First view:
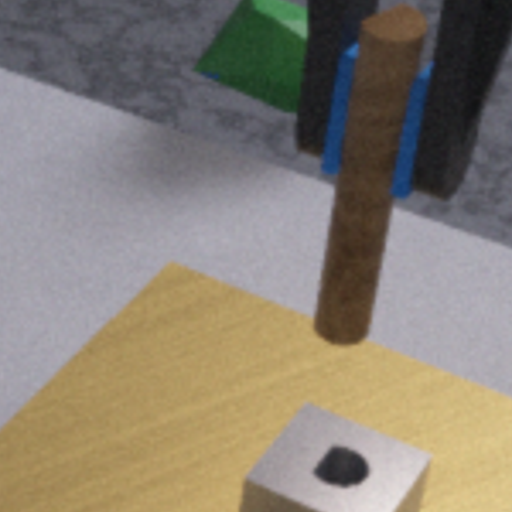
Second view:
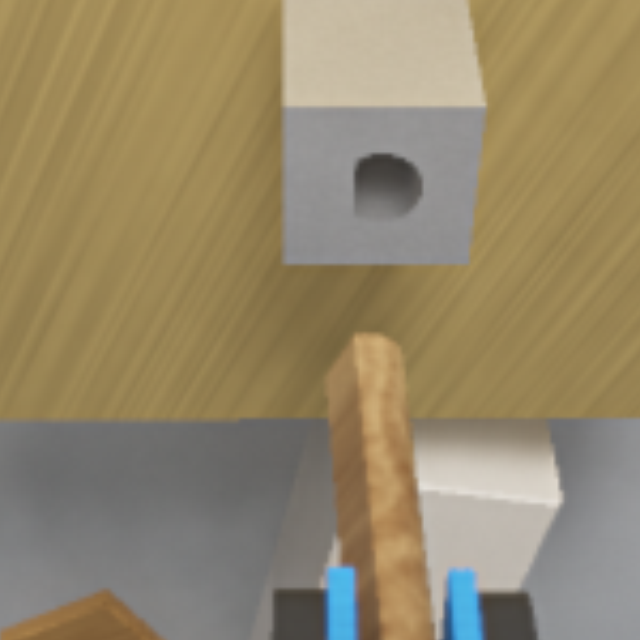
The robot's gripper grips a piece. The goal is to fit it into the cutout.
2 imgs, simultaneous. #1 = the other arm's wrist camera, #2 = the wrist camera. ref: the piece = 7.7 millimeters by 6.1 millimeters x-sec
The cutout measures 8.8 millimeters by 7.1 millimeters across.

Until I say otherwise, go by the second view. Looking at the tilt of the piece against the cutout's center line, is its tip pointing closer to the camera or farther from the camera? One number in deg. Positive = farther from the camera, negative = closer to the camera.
-7
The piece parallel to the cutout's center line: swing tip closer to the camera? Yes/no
No
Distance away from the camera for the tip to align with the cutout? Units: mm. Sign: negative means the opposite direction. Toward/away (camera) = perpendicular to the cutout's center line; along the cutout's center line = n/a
-1
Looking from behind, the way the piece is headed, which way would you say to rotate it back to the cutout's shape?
Counterclockwise.
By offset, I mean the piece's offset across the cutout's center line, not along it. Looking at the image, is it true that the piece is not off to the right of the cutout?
Yes
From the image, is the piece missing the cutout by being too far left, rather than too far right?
Yes
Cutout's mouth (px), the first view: (339, 466)
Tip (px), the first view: (341, 325)
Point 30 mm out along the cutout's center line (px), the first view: (371, 298)
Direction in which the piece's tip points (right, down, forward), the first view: [-0.02, 0.75, 0.67]
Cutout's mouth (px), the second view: (380, 188)
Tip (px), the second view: (361, 361)
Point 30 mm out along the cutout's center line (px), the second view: (397, 390)
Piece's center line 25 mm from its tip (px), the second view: (383, 594)
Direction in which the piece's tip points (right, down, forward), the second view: [-0.06, -0.80, 0.60]
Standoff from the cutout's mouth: 25 mm
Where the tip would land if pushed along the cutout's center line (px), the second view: (351, 198)
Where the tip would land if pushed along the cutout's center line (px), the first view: (316, 462)
